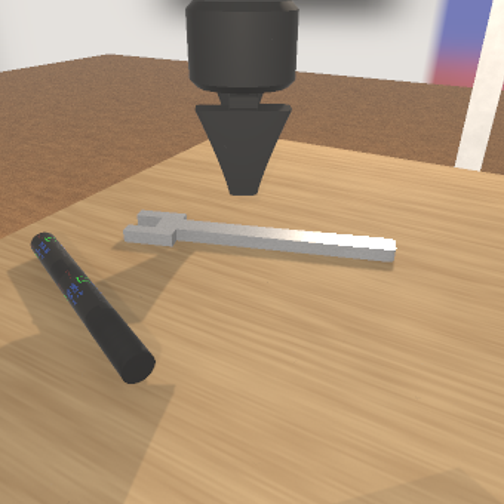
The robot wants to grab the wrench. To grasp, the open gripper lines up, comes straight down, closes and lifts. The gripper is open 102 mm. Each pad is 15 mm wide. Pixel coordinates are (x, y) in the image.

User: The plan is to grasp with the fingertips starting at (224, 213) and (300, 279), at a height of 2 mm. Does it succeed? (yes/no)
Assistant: yes
